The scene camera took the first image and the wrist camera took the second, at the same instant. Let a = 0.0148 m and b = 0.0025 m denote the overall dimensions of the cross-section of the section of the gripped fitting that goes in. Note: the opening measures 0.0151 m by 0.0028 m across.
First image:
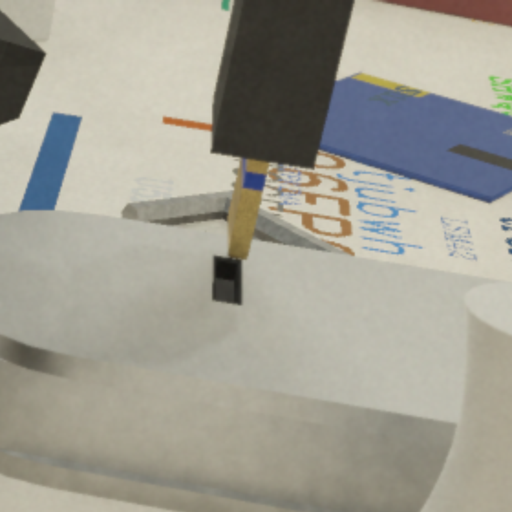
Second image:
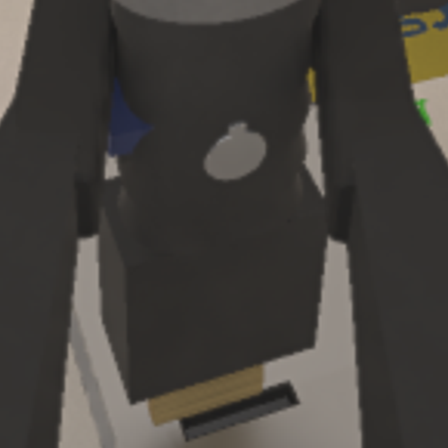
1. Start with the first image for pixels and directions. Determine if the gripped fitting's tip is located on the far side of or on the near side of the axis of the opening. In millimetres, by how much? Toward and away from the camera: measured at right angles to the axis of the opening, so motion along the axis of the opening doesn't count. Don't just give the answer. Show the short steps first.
The first image: tip at (236, 239), opening at (227, 279)
The second image: tip at (205, 401), opening at (239, 410)
Let g be the gap along the axis, d the offset away from the first image's camera, and s the offset to the right in the first image
s ≈ 0.0 mm
In the first image it looks 5.3 mm out along the axis: 0.94 g + 0.35 d = 5.3
In the second image it looks -4.4 mm across the axis (right is positive): -0.94 d - 0.34 s = -4.4
Solving: g = 3.9 mm, d = 4.7 mm
Final answer: Far side, 4.7 mm

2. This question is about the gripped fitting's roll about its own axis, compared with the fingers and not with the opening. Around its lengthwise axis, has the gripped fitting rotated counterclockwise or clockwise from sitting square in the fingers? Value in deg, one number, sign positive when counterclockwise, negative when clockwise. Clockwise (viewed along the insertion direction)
20

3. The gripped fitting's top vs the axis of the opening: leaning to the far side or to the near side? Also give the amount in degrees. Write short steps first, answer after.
If it were straight, the gripped fitting would be seen about 70° from end-on
It's seen about 70° from end-on
Its top leans 70 - 70 = 0°
Final answer: 0°

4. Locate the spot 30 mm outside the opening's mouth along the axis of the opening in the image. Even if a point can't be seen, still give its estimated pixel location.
(278, 49)

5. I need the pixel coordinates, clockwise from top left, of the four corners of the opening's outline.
(217, 256), (238, 260), (238, 303), (215, 299)

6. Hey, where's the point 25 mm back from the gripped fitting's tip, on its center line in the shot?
(280, 48)

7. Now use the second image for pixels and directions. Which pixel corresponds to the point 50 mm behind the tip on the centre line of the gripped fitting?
(213, 123)

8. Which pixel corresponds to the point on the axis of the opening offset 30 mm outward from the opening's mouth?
(248, 263)

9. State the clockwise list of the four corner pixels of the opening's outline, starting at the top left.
(181, 418), (288, 384), (296, 402), (188, 437)

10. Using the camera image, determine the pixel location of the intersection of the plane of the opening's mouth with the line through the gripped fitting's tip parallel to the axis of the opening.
(205, 418)

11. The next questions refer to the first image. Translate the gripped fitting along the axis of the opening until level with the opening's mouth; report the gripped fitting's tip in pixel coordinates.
(230, 267)
